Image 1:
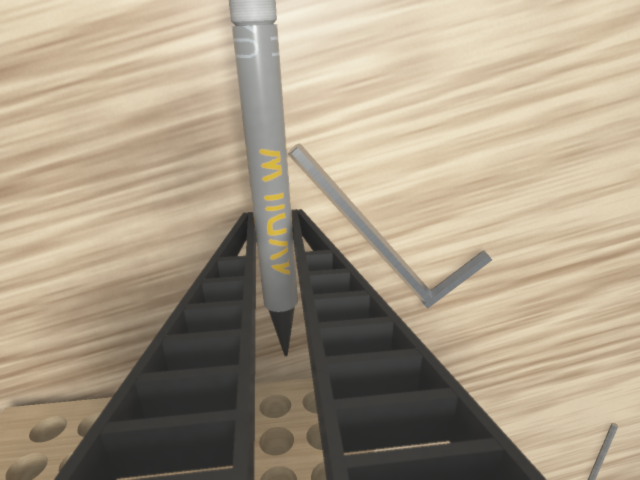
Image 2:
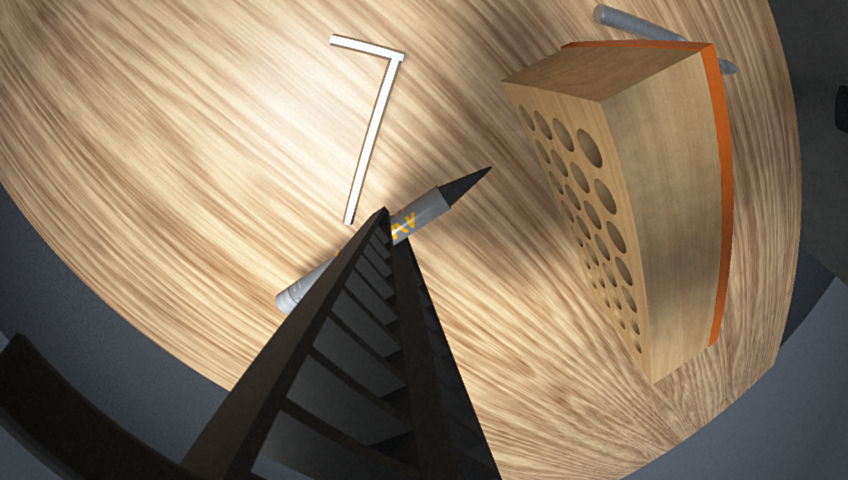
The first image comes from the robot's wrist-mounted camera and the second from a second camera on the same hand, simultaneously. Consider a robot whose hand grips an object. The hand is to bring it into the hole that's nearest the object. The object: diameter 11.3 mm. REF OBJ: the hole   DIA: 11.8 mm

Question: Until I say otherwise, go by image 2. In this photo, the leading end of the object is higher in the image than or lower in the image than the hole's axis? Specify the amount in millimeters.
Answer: 5 mm higher

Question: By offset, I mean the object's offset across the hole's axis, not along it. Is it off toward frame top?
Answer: Yes
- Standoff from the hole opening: 22 mm
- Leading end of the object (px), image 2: x=491, y=167
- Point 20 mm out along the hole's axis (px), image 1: x=272, y=362
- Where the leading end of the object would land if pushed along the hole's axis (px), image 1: x=288, y=403

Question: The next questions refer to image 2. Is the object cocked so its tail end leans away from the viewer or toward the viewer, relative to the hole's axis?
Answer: Toward

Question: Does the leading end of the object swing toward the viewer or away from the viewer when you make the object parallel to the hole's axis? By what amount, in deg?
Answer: 2° toward

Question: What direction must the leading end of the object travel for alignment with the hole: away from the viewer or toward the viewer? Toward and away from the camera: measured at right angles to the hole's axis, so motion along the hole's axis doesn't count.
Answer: Away

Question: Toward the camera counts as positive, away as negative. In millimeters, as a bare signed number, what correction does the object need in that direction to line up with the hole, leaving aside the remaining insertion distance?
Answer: -2
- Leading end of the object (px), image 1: x=286, y=355
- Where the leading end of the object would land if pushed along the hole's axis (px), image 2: x=537, y=140
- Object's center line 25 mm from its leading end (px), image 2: x=439, y=199
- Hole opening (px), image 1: x=275, y=405
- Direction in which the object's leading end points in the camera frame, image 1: [0.04, 0.89, 0.45]
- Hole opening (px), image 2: x=542, y=151

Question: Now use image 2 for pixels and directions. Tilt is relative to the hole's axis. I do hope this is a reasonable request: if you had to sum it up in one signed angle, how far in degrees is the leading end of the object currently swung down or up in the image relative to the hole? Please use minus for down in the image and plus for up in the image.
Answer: +2°
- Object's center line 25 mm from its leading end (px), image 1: x=280, y=296
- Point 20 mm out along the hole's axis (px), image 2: x=501, y=175
